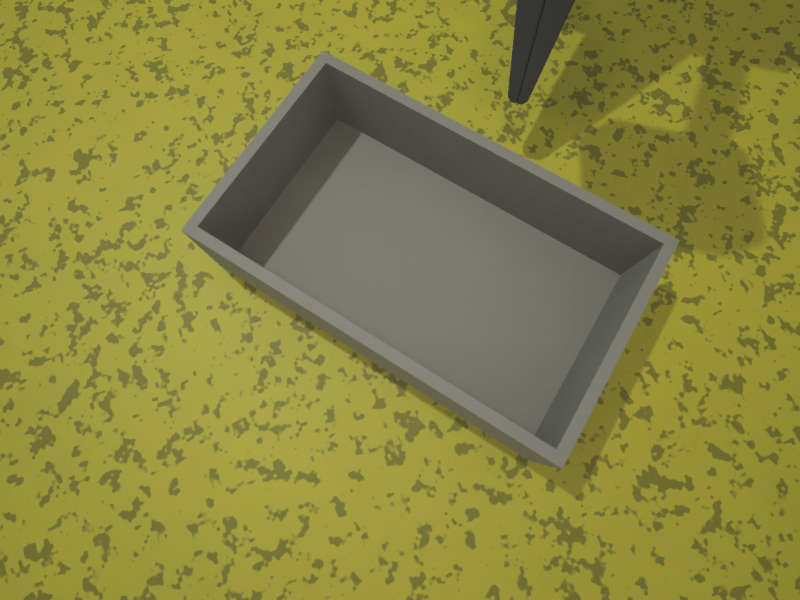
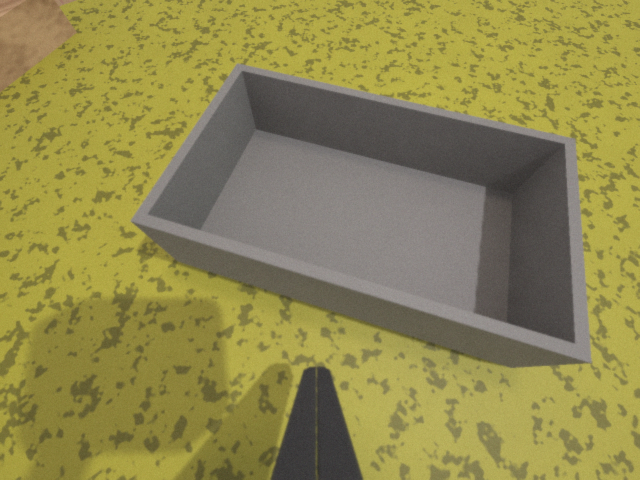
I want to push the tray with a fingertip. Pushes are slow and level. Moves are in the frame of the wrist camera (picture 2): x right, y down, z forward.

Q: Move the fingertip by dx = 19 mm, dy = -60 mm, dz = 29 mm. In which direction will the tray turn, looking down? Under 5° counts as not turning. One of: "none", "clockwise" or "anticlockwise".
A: none

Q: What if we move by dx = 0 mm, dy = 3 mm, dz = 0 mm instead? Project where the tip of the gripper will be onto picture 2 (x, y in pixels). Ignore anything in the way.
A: [316, 381]
